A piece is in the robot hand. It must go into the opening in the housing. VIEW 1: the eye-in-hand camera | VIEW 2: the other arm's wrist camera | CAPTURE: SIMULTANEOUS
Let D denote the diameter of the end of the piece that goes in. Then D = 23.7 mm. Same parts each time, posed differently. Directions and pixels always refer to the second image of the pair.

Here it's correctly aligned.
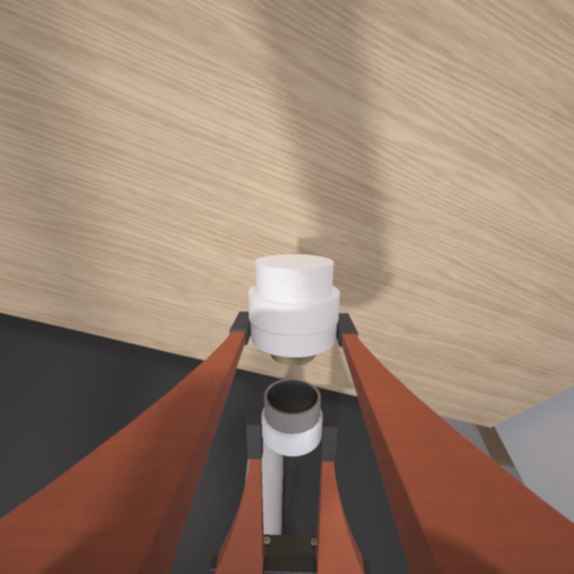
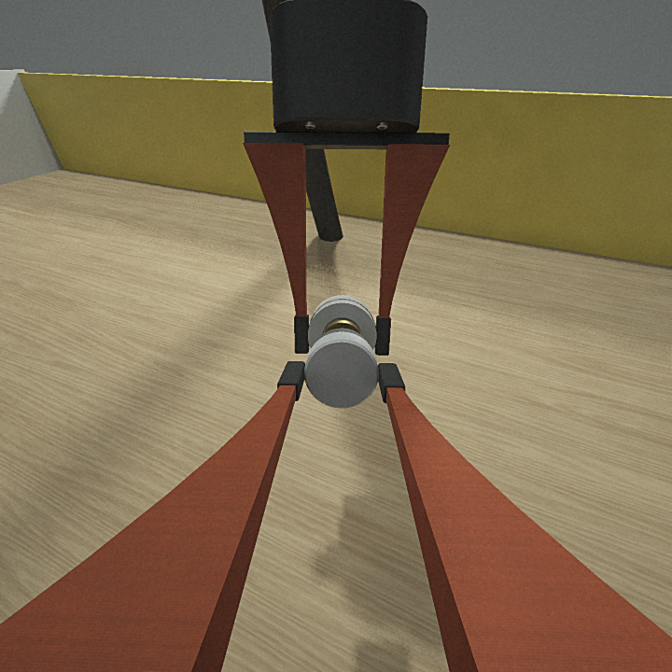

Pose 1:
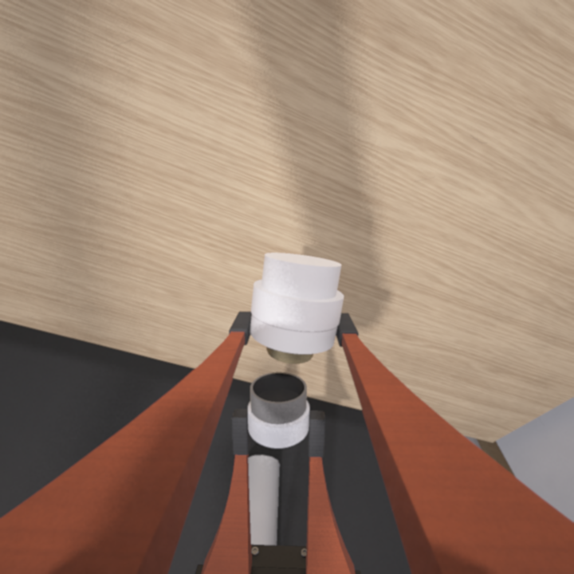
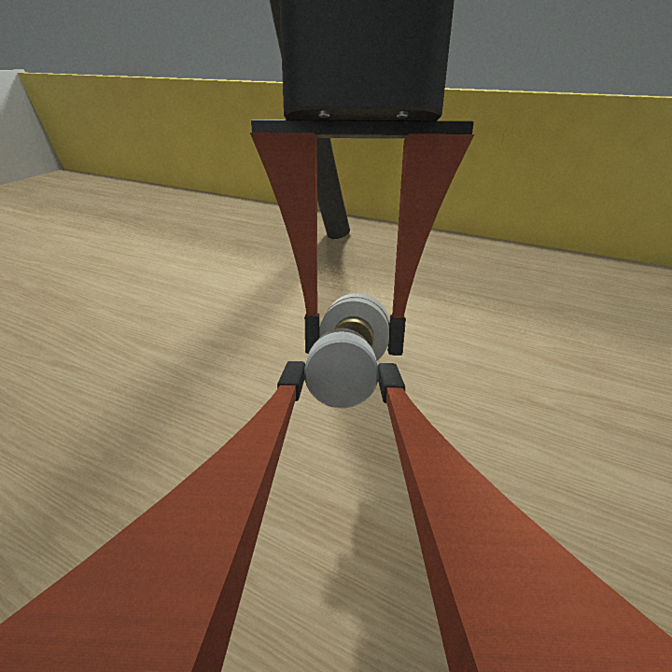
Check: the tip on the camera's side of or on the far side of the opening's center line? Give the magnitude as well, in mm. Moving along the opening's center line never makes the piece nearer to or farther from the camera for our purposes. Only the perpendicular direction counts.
1.7 mm to the camera's side

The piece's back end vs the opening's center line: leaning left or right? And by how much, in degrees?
7 deg right
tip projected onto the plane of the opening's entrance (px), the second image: x=352, y=353
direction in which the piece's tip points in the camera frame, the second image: [-0.14, 0.28, -0.95]

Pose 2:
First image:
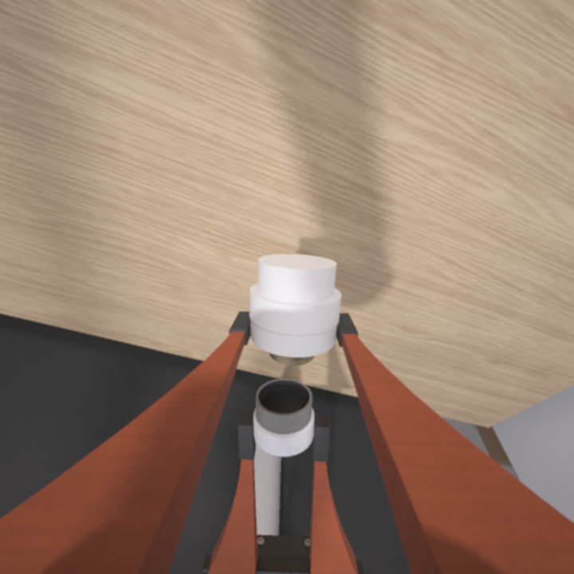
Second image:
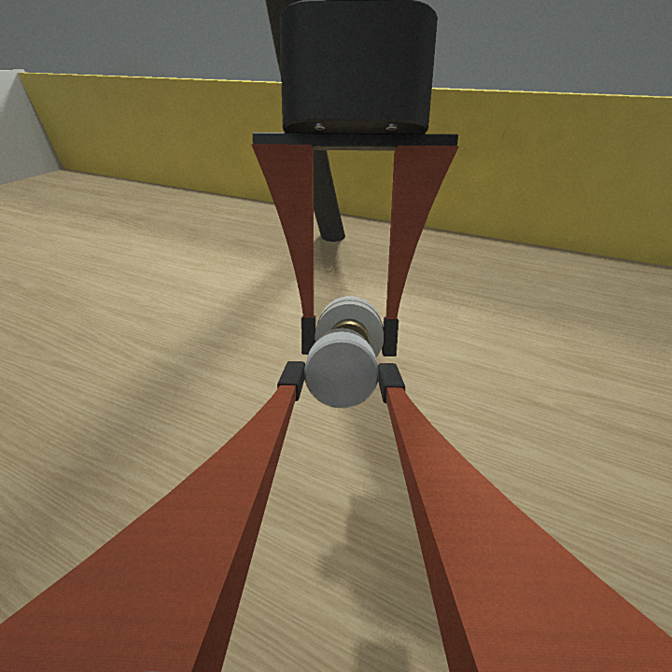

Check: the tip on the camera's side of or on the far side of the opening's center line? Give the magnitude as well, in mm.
0.7 mm to the far side

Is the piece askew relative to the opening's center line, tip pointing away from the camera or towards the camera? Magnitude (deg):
0 deg

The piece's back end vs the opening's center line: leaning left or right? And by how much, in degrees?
2 deg right
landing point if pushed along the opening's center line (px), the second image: x=349, y=357
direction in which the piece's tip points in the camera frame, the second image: [-0.07, 0.28, -0.96]

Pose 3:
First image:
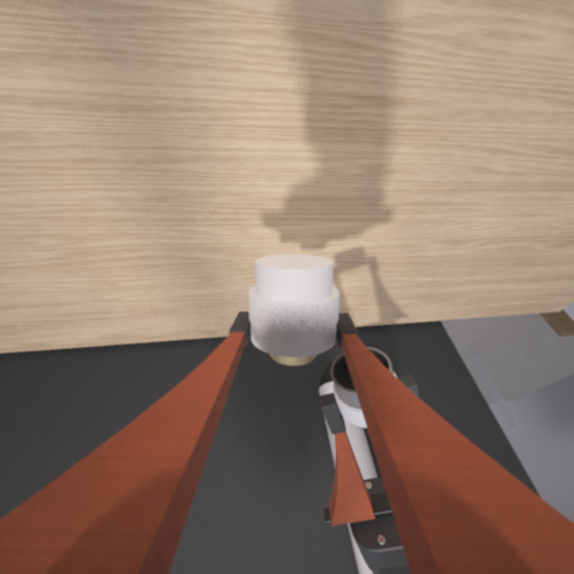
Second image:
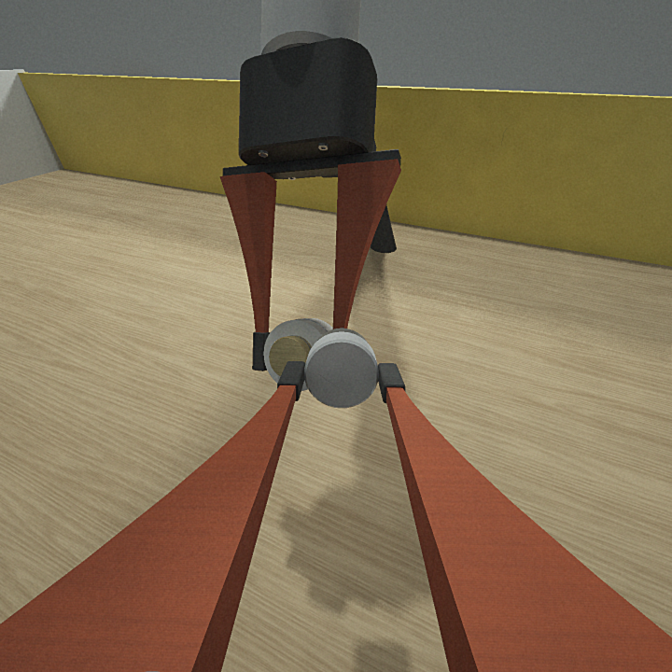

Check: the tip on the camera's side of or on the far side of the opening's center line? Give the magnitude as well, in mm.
13.6 mm to the far side

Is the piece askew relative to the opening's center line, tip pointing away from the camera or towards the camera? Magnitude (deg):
7 deg towards

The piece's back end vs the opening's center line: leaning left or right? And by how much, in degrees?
21 deg right
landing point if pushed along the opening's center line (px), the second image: x=282, y=367
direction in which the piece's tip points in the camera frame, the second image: [-0.33, 0.07, -0.94]
